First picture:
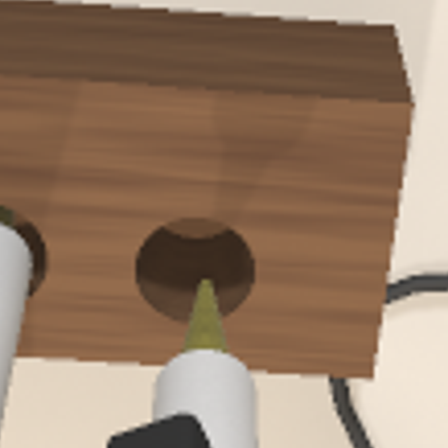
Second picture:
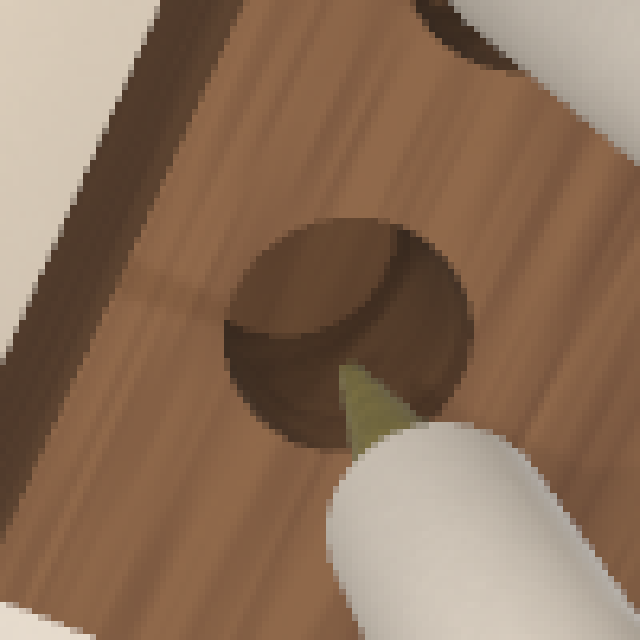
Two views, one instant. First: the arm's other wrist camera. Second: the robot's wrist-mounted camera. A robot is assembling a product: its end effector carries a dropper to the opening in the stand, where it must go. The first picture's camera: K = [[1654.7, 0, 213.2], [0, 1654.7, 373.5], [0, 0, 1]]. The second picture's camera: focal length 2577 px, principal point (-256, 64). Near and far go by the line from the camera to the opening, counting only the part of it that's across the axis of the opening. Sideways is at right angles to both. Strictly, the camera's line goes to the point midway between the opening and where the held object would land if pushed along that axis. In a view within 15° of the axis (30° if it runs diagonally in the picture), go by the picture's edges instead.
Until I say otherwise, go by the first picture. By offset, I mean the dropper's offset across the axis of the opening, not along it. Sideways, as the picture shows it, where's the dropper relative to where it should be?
Too far right
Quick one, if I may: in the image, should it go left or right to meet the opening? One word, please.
left
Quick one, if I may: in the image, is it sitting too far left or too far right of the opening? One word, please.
right
